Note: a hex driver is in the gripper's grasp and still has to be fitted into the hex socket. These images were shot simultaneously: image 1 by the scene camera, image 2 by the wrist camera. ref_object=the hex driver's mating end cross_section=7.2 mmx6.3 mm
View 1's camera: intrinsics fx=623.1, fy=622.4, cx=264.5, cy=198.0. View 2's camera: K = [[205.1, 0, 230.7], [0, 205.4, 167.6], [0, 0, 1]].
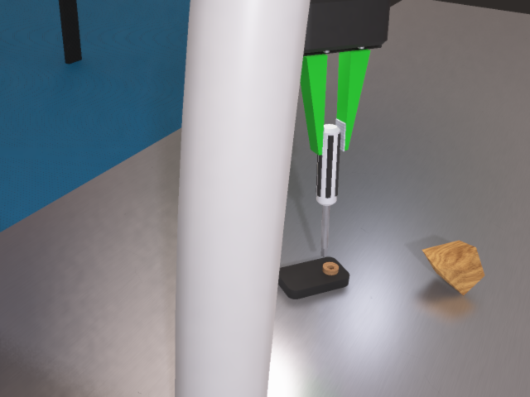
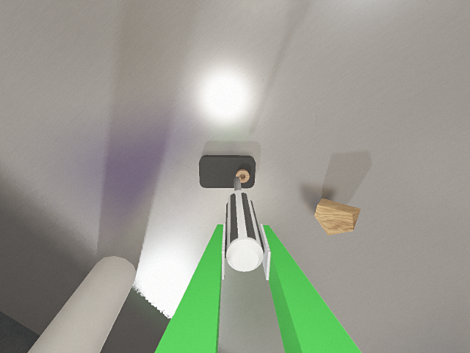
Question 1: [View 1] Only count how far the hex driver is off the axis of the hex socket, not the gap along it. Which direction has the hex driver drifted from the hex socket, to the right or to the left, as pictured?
It has drifted to the left.
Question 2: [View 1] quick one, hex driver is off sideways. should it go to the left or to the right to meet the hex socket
to the right
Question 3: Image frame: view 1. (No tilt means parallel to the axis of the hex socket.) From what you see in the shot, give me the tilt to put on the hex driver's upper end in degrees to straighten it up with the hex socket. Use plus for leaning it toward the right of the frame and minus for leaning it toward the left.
4°
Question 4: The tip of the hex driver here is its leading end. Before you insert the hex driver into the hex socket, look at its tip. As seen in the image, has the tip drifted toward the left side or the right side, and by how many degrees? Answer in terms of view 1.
The right side, 4 degrees
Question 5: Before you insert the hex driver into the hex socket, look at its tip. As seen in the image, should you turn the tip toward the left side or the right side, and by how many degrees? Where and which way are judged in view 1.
The left side, 4 degrees
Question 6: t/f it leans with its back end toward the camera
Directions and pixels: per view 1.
false
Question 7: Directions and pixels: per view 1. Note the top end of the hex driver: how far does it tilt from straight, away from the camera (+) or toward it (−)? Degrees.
3°
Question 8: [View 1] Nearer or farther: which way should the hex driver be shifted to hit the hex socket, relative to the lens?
Farther
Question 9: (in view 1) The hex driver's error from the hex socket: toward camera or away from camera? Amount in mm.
Toward camera, 2 mm.
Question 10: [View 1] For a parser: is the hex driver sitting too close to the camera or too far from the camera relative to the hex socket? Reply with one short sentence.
It is too close to the camera.
